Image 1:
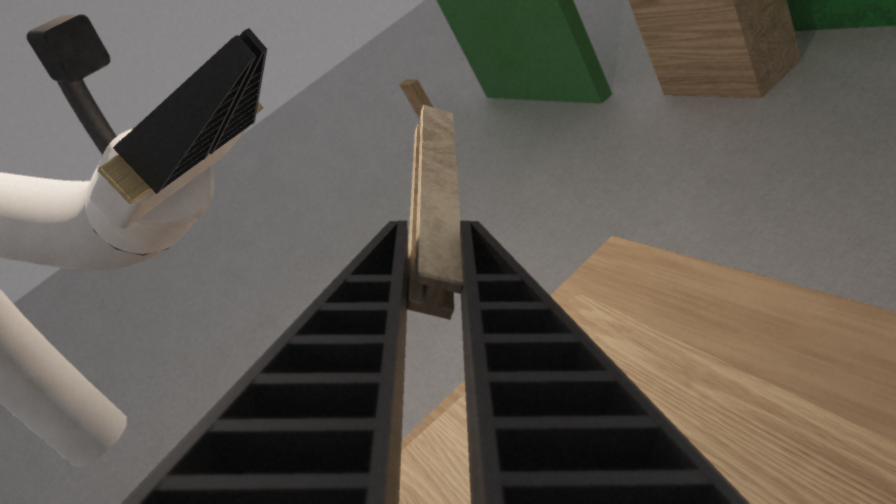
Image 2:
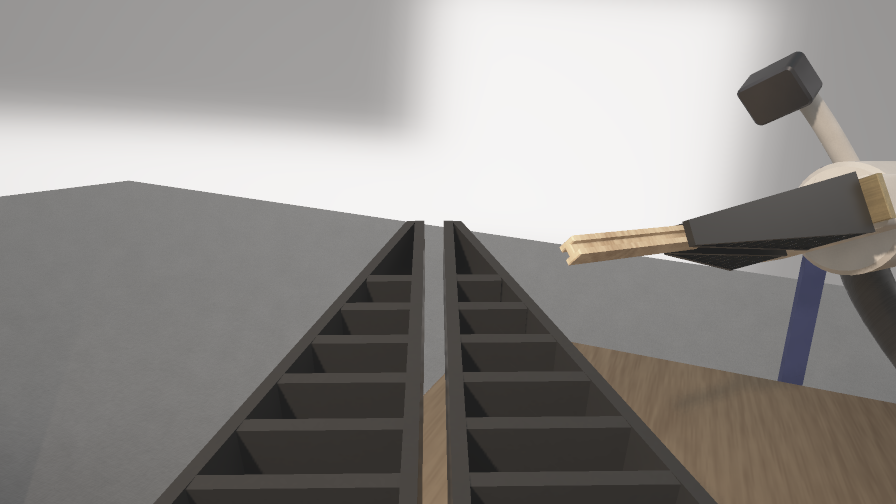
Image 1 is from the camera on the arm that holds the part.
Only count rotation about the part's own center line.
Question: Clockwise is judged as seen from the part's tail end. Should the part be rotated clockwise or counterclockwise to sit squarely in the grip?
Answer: Counterclockwise
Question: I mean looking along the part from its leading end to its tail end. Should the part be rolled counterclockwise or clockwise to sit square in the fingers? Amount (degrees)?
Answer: Clockwise, 17.0 deg
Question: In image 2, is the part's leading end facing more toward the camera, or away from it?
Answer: Toward
